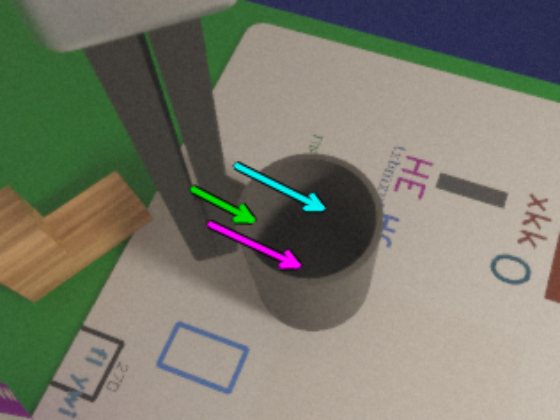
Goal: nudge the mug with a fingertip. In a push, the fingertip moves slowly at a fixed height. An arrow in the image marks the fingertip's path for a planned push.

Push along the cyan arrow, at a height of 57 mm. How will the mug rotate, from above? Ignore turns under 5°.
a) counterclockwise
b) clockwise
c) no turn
b
